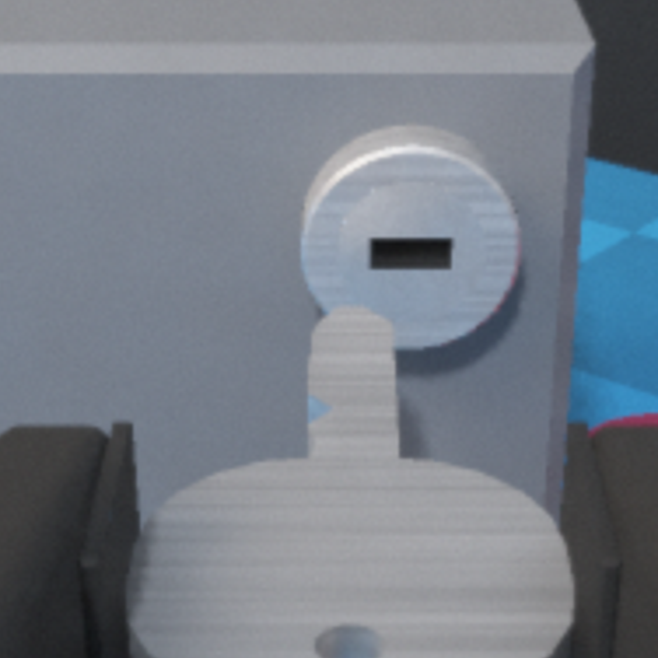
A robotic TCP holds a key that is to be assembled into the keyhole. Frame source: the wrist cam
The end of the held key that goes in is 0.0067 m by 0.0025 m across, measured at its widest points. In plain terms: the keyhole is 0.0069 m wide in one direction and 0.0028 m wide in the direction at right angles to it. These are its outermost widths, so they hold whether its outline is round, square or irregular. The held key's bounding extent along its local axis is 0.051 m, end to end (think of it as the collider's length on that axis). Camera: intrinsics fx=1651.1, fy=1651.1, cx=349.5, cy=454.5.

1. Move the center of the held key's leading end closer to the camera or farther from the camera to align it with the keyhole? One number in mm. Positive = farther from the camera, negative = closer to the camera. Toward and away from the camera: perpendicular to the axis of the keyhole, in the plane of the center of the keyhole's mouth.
-2.4
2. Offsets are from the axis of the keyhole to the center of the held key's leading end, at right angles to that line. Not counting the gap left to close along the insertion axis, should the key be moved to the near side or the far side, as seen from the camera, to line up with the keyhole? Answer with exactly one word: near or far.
near
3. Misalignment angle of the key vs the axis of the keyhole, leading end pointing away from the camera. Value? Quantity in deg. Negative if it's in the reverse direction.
0
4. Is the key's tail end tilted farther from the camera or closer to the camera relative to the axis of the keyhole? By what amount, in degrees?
0 degrees
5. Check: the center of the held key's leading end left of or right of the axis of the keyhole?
left
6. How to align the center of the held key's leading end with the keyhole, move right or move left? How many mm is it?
right, 5.2 mm
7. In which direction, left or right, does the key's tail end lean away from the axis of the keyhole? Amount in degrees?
0 degrees
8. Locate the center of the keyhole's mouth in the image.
[411, 253]
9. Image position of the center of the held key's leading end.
[350, 320]
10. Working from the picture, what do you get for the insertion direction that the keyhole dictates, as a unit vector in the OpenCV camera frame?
[0.00, -0.50, 0.87]
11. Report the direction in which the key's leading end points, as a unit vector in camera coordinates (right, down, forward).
[0.00, -0.50, 0.87]
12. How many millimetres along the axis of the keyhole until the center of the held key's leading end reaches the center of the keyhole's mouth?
7.7 mm
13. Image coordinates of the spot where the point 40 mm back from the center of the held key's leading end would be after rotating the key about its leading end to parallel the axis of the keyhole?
[350, 606]
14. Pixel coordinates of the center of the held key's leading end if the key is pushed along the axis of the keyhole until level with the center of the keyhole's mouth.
[350, 282]
